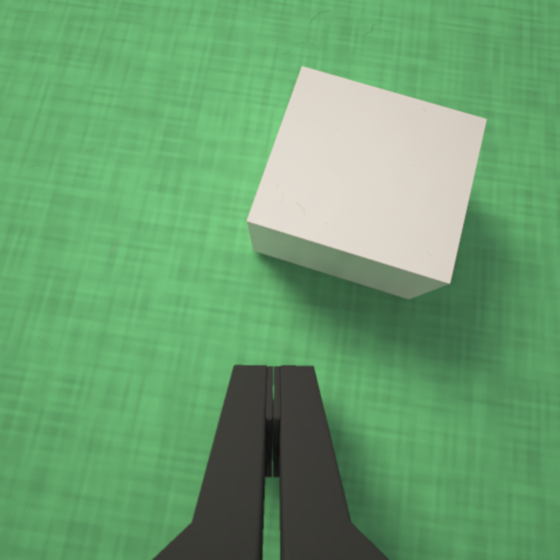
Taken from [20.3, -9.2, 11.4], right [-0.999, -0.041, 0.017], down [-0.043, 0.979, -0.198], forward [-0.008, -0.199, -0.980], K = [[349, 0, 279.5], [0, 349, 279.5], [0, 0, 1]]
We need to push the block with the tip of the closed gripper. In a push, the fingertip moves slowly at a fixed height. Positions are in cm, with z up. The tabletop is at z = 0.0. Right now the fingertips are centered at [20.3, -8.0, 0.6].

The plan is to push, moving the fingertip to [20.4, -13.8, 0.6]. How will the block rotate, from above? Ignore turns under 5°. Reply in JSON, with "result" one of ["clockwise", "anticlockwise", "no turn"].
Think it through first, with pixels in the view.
The push goes from [273, 392] to [276, 208].
In the view, it goes mostly up.
The center of mass is at [359, 190]. Projected to the push's height, it's at [353, 201].
The push's line passes left of the center of mass.
Pushing up, left of the center of mass, turns it clockwise.
Answer: {"result": "clockwise"}

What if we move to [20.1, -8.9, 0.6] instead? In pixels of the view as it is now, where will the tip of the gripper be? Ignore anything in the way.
[280, 360]

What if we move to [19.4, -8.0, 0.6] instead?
[302, 393]

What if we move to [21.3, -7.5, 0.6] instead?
[240, 409]
